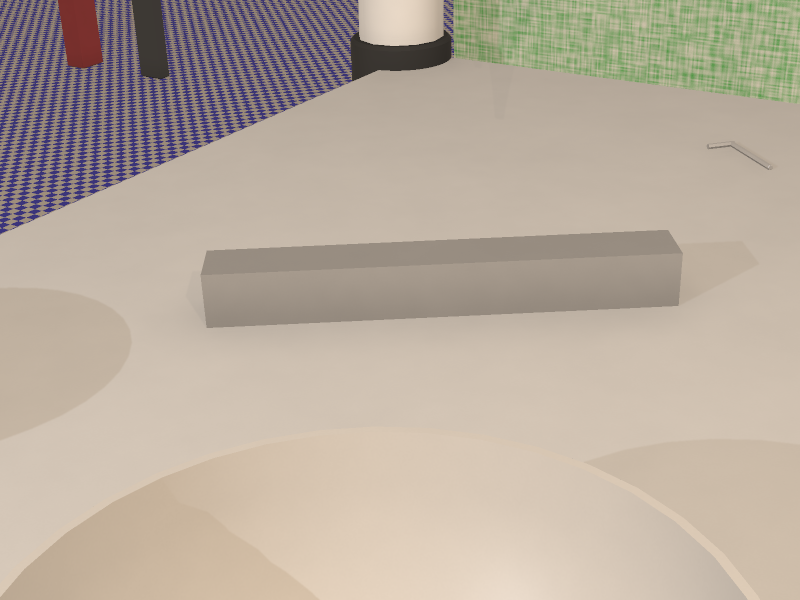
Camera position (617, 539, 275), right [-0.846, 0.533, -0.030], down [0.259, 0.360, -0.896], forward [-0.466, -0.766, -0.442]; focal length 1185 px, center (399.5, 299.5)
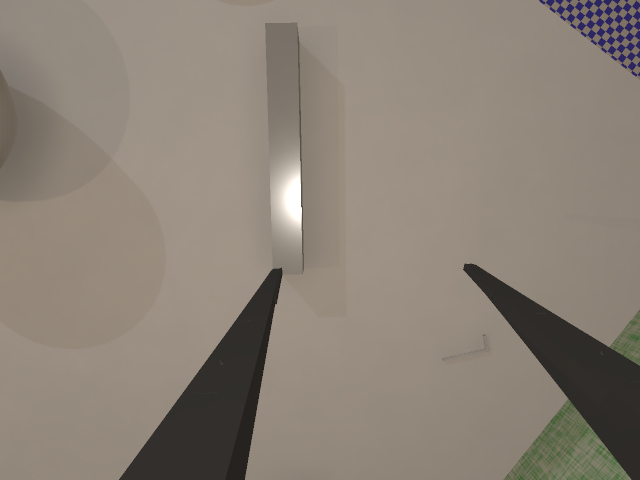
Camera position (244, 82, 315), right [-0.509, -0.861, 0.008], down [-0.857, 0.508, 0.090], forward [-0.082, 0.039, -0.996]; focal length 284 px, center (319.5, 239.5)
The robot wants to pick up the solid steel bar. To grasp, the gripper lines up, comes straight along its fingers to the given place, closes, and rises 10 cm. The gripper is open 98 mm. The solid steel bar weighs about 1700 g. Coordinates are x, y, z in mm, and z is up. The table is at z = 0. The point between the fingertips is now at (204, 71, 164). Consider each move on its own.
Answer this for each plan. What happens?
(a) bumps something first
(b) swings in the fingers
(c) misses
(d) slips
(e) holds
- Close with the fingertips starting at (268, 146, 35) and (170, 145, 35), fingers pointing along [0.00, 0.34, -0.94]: c
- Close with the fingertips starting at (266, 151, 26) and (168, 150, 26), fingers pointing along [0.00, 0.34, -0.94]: d
